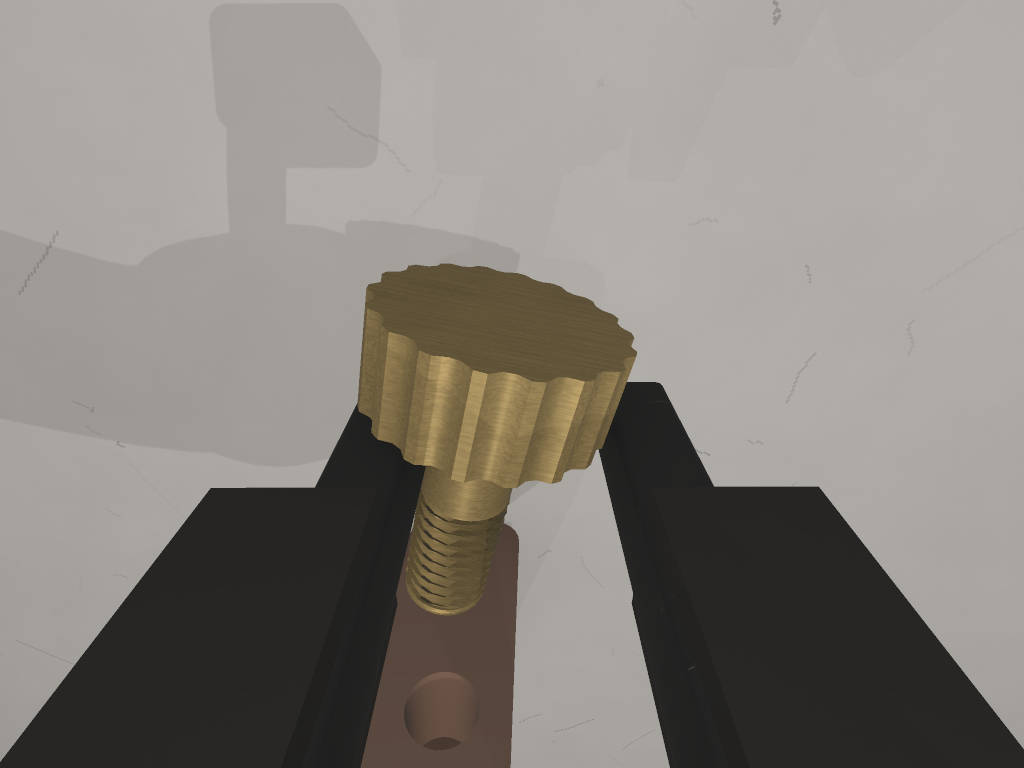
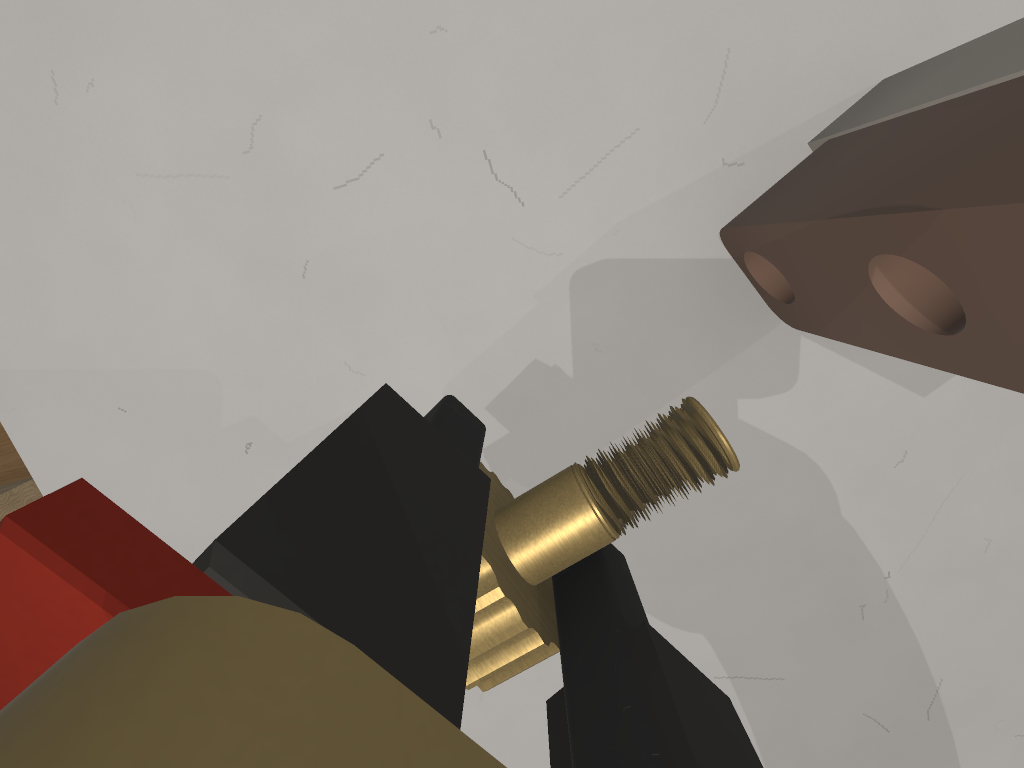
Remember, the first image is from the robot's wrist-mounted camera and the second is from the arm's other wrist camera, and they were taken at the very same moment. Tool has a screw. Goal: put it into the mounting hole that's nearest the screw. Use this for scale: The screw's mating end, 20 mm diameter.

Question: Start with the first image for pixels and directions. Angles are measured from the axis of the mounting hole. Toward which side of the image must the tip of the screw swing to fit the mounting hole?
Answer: Right

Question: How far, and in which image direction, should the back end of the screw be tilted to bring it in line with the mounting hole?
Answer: 8° to the left

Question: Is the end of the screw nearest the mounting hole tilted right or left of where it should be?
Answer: left

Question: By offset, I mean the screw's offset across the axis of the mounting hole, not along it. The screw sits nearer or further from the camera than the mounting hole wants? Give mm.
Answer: Further, 5 mm.

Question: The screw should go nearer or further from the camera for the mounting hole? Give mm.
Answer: Nearer, 5 mm.

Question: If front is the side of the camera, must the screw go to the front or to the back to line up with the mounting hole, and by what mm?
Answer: To the front, 5 mm.
